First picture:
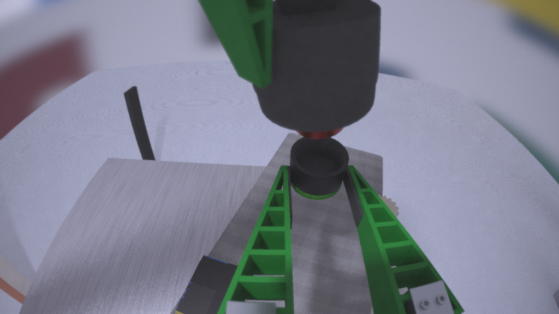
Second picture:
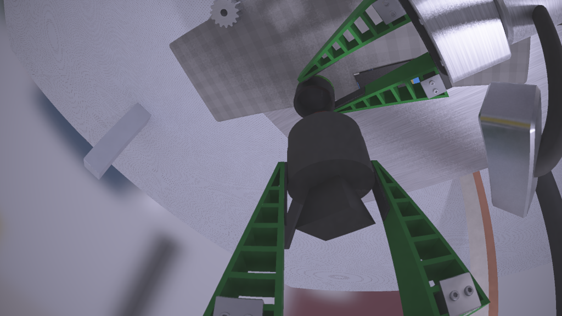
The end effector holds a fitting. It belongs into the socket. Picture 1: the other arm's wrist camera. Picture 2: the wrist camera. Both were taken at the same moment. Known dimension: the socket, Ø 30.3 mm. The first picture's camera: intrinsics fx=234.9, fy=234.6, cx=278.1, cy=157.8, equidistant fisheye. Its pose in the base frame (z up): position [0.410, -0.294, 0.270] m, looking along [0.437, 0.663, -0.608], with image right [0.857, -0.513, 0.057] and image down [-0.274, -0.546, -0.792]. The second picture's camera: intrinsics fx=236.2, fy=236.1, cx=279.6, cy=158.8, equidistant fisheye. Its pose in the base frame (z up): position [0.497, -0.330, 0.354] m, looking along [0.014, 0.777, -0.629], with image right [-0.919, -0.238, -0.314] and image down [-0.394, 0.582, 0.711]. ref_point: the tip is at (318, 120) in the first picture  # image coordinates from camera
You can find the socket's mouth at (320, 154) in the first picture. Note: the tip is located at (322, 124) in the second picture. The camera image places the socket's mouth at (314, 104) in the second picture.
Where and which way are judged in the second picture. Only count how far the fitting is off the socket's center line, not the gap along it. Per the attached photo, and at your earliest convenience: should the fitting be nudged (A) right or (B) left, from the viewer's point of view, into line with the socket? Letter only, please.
B
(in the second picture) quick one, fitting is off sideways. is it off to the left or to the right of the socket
to the right
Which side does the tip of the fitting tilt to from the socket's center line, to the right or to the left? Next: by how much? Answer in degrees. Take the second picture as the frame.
9° left
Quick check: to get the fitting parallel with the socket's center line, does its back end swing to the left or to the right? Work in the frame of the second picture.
left
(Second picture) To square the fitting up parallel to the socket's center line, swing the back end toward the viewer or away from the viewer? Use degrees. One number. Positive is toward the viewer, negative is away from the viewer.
6
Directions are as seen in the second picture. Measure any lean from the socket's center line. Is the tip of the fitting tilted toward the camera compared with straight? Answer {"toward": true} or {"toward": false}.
{"toward": true}
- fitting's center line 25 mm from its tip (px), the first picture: (314, 76)
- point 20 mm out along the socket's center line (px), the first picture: (324, 128)
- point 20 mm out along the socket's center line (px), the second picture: (312, 117)
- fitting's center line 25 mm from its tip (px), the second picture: (326, 149)
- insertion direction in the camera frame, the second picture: [0.17, -0.69, 0.70]
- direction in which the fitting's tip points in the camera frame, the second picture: [0.01, -0.77, 0.64]
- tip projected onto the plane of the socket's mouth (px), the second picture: (323, 104)
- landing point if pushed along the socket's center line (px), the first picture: (312, 161)
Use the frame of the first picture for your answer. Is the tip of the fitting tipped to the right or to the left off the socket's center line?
right
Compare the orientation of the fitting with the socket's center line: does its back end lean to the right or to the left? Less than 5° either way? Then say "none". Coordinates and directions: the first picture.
left
